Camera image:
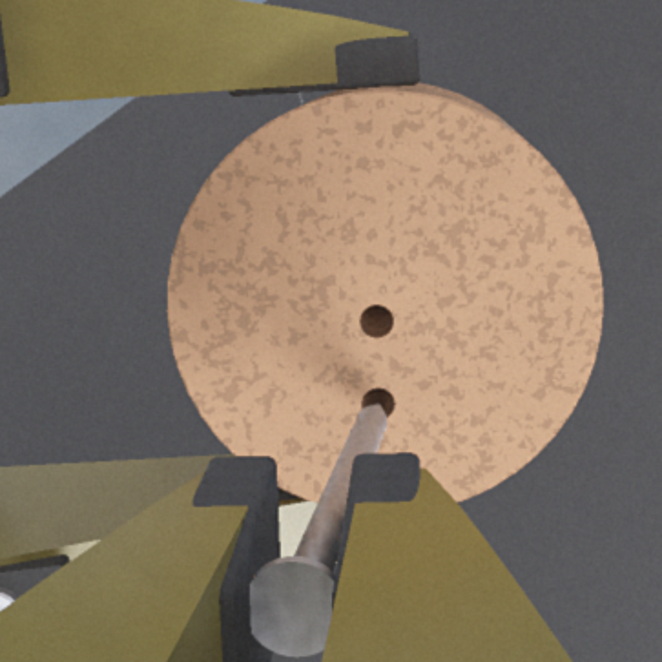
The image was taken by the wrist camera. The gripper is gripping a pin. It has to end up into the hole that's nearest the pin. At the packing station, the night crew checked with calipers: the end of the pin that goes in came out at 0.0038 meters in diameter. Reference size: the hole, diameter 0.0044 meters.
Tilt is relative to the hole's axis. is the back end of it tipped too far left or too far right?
left
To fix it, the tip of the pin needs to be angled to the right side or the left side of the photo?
It needs to be angled to the left side.
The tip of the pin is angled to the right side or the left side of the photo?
It is angled to the right side.
